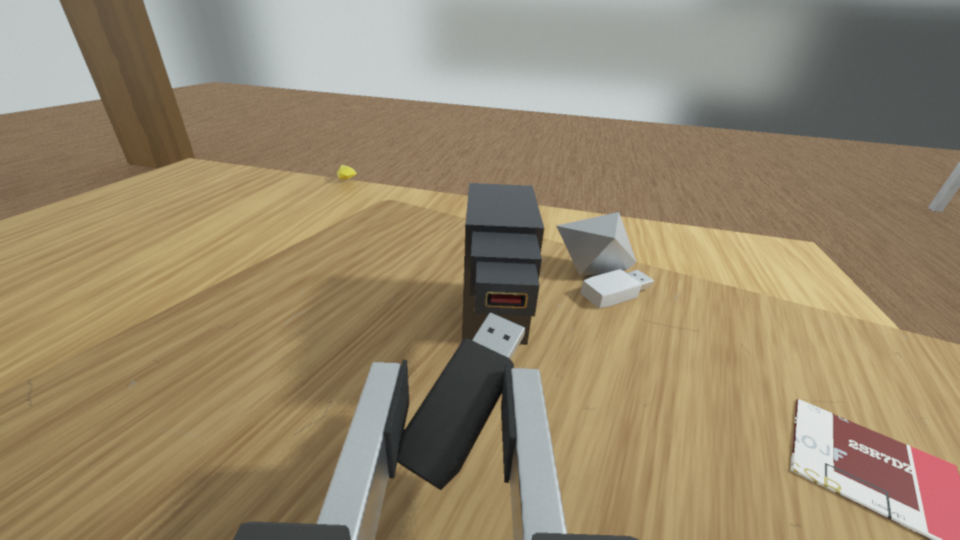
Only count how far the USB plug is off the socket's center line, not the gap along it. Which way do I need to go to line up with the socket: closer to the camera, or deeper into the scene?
Closer to the camera.
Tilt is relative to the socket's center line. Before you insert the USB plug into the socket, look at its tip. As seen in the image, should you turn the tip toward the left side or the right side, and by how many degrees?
The left side, 30 degrees
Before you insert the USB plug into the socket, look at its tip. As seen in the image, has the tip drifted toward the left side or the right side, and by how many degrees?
The right side, 30 degrees
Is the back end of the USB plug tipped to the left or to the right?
left
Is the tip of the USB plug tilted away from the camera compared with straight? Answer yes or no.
no
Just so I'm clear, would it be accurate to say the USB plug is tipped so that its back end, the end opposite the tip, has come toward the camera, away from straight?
No
